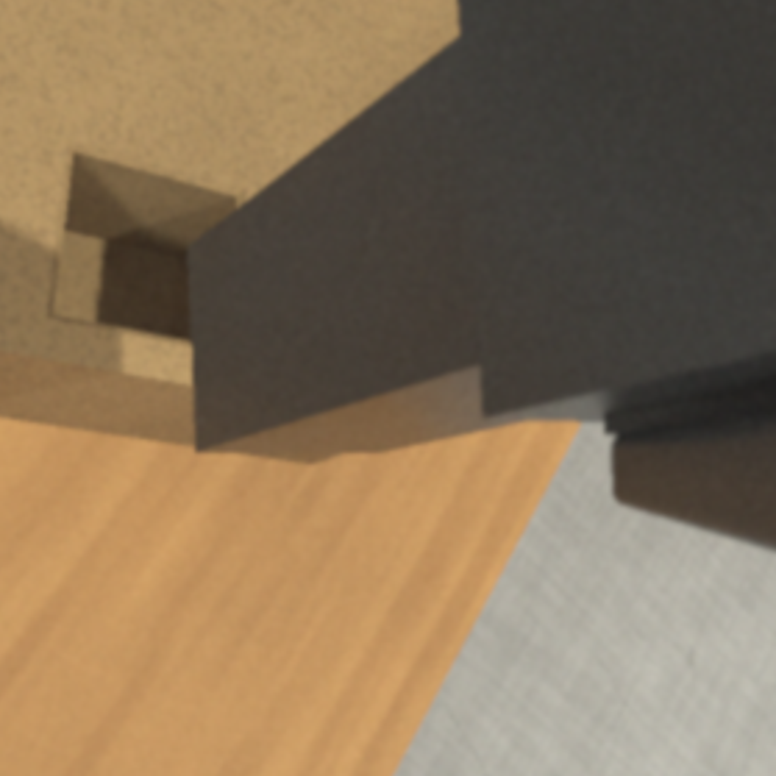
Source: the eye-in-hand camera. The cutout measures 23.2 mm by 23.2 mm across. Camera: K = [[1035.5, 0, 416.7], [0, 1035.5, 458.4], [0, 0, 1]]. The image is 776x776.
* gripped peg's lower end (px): (286, 354)
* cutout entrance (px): (152, 249)
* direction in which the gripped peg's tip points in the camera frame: [-0.54, 0.11, 0.83]
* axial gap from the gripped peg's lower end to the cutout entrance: 39.0 mm
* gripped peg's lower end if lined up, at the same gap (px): (257, 127)
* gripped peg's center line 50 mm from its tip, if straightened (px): (607, 157)
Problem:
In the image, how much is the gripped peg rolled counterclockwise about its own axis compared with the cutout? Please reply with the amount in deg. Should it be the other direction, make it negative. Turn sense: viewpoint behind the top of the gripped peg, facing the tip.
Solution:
+8
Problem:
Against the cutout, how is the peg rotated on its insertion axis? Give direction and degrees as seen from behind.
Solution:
Anticlockwise 8°
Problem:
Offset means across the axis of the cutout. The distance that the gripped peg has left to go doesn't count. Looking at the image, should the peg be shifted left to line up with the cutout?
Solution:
Yes
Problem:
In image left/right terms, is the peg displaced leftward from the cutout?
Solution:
No
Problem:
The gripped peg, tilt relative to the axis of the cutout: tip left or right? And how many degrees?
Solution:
left, 3°
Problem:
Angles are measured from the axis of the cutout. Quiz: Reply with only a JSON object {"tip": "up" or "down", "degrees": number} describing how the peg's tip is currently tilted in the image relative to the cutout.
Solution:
{"tip": "up", "degrees": 3}
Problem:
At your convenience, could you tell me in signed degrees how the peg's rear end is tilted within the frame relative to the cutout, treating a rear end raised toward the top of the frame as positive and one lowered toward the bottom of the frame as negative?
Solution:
-3°
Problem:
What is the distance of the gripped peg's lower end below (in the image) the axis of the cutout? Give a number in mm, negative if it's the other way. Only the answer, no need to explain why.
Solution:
+24.1
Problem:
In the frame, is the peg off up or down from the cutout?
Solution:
down
